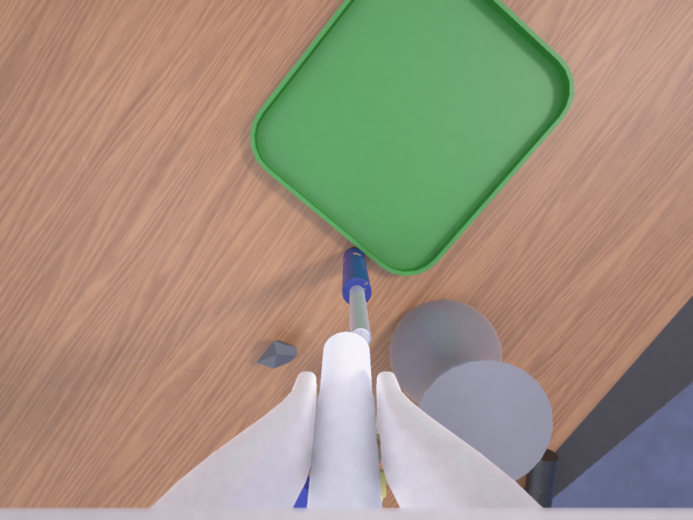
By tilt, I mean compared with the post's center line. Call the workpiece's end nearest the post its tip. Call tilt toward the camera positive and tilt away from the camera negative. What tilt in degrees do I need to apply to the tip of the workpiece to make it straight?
-13°
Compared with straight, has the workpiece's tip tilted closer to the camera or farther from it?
Closer to the camera.
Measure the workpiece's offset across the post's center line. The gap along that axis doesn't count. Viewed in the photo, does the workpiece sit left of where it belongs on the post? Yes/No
Yes
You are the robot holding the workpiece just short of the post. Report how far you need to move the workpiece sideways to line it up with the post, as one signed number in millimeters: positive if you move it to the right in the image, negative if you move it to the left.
+4.5 mm
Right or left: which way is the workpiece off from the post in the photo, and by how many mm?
Left, 4.5 mm
